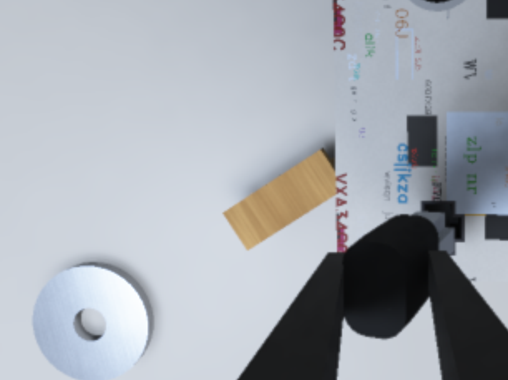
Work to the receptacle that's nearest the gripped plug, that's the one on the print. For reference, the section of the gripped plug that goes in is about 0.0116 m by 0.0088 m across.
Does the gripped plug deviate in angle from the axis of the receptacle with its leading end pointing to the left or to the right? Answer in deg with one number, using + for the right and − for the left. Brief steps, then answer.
Leading end at (430, 237)
30 mm back along its center line: (386, 278)
If it were straight, that would be at (431, 283)
The difference has a component of 45.5 px to the left
At about 5.62 px/mm, that's 45.5 / 5.62 = 8.1 mm
Its rear end leans asin(8.1 / 30) = 16° that way, so its leading end points to the right
Answer: 16
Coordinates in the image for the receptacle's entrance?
(438, 227)
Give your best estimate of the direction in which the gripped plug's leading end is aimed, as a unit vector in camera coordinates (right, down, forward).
[0.33, -0.06, 0.94]
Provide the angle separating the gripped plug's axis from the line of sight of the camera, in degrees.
21
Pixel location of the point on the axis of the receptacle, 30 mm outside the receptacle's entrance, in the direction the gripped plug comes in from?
(441, 268)
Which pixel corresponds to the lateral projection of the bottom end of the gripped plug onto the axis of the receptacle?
(438, 237)
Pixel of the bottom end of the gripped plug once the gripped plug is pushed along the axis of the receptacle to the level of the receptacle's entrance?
(430, 227)
